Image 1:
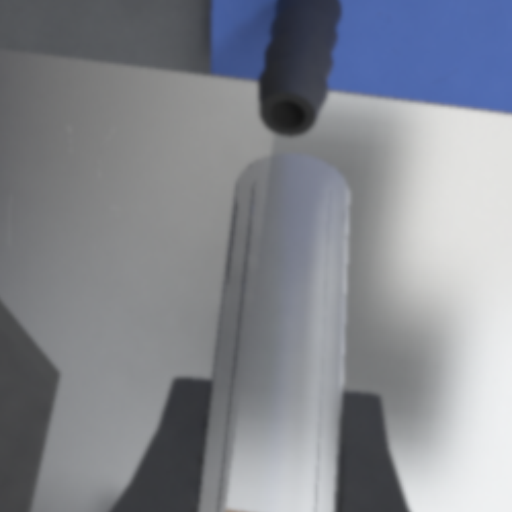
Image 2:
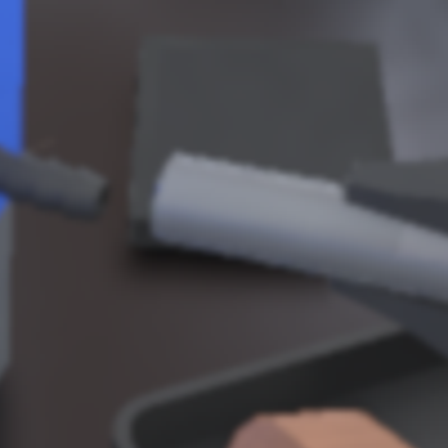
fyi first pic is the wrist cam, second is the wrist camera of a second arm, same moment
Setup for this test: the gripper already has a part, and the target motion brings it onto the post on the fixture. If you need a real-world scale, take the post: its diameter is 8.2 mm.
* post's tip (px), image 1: (287, 115)
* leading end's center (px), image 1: (291, 192)
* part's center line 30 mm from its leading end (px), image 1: (273, 432)
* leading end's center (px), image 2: (165, 196)
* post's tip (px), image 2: (102, 201)
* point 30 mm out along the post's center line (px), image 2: (295, 257)
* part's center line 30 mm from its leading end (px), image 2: (371, 237)
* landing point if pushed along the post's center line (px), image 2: (110, 180)
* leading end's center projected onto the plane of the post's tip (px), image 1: (302, 137)
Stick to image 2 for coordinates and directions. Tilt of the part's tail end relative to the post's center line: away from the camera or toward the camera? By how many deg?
toward, 2°
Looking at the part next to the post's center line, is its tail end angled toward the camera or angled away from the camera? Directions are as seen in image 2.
toward
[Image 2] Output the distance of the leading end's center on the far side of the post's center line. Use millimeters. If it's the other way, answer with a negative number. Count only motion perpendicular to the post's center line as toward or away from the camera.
1.1
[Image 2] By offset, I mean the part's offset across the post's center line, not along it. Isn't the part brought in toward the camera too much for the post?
No
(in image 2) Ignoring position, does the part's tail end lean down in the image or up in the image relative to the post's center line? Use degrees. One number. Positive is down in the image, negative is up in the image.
-4
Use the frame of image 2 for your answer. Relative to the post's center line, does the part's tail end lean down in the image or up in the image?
up
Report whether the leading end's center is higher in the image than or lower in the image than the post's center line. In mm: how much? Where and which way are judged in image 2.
higher, 3.3 mm
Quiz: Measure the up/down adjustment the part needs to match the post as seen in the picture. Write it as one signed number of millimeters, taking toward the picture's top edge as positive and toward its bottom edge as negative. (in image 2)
-3.3 mm
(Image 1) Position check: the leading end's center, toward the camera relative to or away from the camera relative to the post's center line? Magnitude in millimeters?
away, 2.8 mm
